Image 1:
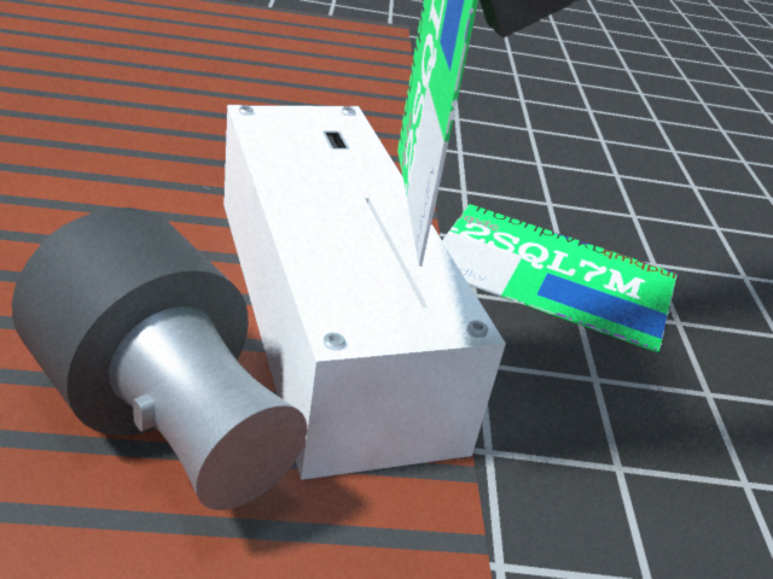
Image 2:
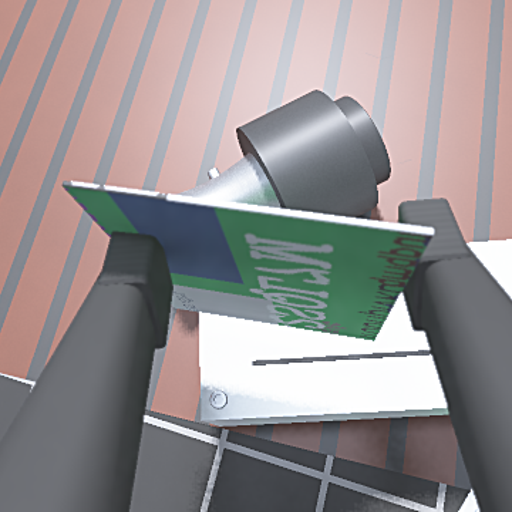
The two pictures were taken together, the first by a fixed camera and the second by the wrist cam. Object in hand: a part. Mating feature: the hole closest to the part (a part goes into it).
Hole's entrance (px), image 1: [393, 248]
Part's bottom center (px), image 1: [408, 202]
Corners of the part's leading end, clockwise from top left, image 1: [398, 153], [401, 153], [421, 263], [417, 263]
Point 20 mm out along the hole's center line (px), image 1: [405, 185]
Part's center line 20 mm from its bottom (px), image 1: [422, 126]
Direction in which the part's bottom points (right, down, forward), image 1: [-0.15, 0.80, 0.58]
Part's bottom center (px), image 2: [272, 322]
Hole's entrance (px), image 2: [342, 357]
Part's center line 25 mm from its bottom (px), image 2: [265, 301]
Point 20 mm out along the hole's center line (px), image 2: [346, 347]
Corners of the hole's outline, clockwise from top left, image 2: [254, 360], [433, 349], [434, 354], [254, 365]
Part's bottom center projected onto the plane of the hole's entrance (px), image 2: [277, 339]
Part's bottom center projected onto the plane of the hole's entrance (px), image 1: [392, 290]

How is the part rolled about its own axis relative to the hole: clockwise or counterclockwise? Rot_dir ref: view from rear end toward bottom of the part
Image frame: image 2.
Clockwise

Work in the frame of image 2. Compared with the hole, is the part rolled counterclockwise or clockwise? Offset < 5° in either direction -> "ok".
Clockwise

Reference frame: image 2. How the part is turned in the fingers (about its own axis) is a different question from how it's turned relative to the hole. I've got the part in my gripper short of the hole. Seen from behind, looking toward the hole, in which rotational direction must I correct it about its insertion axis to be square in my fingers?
Counter-clockwise

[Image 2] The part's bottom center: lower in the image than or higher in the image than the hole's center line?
Higher

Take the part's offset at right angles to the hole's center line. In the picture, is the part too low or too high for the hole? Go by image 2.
It's too high in the picture.
